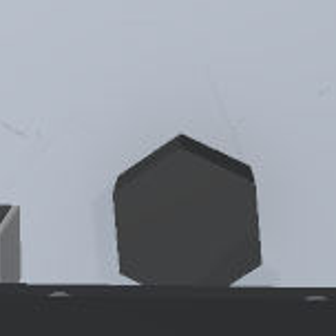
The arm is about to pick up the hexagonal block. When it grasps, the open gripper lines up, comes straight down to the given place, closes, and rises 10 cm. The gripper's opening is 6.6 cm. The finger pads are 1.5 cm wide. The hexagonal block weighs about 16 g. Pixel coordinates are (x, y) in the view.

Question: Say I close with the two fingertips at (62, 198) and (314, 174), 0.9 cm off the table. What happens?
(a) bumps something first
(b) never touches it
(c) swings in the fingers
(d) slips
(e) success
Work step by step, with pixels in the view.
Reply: Way in: clear.
The fingers overlap it by 0.7 cm from their tips.
Width at the pads: 3.5 cm
Once gripped, the pads press on it head-on.
Weight: about 16 g
Center of mass: (187, 218), 0.9 cm horizontally from the middle of where it's gripped
The pads can hold that.
Answer: e
